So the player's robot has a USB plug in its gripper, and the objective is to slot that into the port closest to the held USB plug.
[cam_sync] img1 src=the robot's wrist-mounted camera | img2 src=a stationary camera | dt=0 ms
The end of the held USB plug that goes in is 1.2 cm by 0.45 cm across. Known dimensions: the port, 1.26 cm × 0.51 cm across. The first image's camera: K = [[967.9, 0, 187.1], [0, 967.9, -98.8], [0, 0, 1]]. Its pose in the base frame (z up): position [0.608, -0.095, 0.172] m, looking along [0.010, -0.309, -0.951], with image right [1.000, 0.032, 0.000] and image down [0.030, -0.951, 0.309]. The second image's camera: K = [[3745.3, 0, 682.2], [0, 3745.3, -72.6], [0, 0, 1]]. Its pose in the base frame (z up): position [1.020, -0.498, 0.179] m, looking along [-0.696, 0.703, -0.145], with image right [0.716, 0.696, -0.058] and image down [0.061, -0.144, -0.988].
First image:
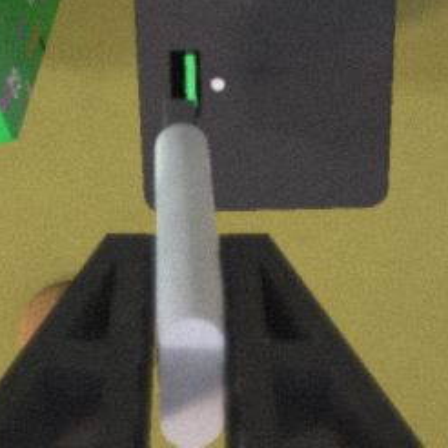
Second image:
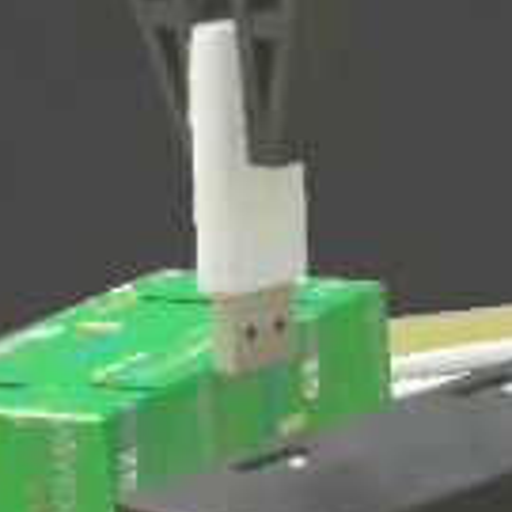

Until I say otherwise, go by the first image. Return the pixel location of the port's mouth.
[185, 84]
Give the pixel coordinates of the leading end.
[179, 134]
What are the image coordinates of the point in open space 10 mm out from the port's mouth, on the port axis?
[185, 115]
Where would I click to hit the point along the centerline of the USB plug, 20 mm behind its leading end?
[183, 212]
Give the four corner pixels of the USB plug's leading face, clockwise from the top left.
[164, 98], [194, 98], [194, 168], [165, 169]
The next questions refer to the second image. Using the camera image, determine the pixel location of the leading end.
[256, 365]
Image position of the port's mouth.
[271, 459]
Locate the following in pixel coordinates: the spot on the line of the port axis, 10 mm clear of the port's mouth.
[266, 391]
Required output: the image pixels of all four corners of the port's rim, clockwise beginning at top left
[227, 467], [291, 445], [316, 450], [251, 473]
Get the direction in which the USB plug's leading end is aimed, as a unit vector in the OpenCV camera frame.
[0.02, 0.99, 0.15]
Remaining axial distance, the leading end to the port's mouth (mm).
14.0 mm
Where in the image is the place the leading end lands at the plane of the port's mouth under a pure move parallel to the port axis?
[263, 459]
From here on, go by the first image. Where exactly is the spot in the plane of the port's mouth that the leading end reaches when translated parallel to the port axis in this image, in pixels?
[180, 88]
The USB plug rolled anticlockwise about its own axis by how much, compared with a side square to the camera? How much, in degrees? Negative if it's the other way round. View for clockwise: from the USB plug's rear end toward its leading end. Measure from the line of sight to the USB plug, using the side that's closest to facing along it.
-2
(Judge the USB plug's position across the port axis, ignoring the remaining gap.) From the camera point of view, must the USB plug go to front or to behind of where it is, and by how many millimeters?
To front, 0.8 mm
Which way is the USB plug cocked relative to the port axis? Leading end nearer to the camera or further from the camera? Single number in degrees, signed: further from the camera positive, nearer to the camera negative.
1
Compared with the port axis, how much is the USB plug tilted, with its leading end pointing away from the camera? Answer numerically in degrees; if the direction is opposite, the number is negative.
1
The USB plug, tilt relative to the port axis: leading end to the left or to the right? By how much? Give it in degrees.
2° left
